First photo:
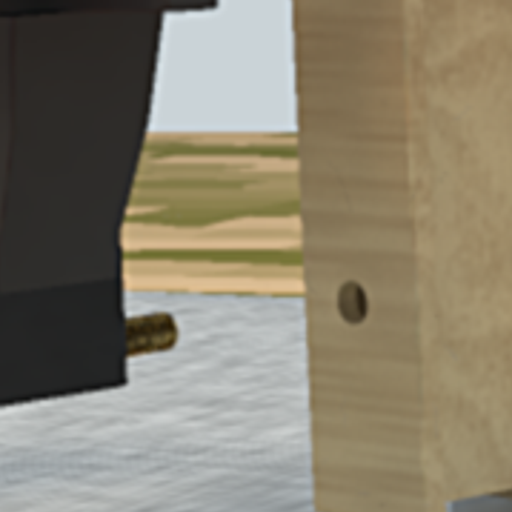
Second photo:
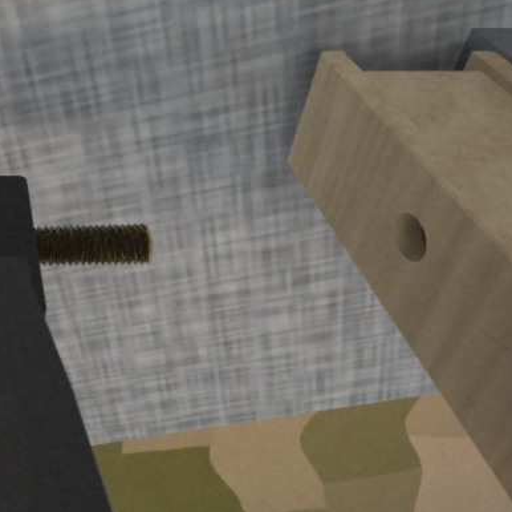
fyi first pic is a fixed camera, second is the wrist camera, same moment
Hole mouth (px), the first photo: (352, 302)
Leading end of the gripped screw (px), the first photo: (166, 331)
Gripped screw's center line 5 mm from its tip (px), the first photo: (141, 335)
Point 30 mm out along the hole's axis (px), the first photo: (207, 325)
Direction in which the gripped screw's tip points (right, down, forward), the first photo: [0.74, -0.04, 0.67]
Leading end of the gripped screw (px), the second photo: (147, 243)
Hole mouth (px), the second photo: (409, 237)
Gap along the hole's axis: 39 mm
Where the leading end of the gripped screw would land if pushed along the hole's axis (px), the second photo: (408, 244)
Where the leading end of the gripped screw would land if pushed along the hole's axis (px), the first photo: (357, 301)
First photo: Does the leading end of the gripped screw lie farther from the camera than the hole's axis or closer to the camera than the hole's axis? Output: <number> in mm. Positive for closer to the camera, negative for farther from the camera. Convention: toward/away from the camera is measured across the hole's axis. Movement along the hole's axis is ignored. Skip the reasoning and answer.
1
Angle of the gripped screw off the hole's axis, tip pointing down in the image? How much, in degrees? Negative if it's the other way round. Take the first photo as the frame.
-1
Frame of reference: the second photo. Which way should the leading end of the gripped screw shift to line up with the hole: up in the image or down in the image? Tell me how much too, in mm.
Up, 1 mm
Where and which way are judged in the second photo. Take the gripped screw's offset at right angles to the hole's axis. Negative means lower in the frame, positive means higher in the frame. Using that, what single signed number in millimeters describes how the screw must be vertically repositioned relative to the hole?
+1 mm
